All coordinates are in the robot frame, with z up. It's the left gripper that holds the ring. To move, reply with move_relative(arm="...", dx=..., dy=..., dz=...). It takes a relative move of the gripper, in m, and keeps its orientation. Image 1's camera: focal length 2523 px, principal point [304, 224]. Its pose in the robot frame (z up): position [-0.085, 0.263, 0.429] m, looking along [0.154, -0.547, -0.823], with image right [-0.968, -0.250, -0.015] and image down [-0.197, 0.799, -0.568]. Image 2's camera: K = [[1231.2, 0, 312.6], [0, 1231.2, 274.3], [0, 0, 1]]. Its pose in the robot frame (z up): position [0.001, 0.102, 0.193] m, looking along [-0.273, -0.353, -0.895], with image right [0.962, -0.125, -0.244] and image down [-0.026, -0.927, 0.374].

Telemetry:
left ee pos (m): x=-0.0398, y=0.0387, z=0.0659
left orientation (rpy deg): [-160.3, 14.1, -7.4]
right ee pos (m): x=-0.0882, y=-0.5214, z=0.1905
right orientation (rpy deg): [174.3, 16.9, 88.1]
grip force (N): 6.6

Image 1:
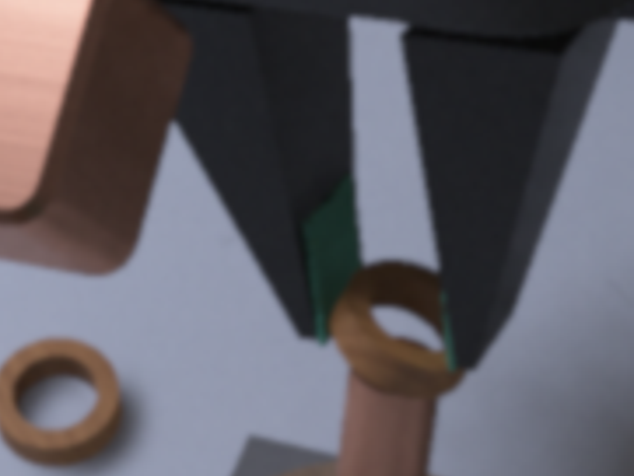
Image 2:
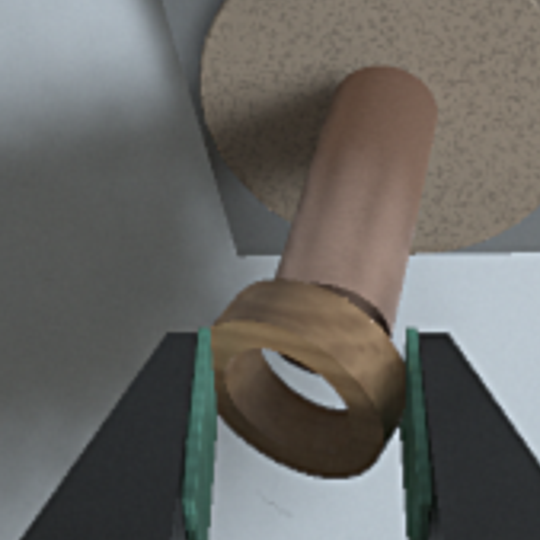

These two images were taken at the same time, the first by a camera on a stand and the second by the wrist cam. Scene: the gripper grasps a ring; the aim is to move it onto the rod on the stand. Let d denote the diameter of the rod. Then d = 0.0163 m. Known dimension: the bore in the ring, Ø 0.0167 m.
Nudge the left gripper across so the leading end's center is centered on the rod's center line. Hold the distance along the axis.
move_relative(arm="left", dx=0.0000, dy=0.0000, dz=0.0000)

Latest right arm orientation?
[174.3, 16.9, 88.1]

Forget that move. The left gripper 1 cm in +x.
move_relative(arm="left", dx=0.0100, dy=0.0000, dz=0.0000)
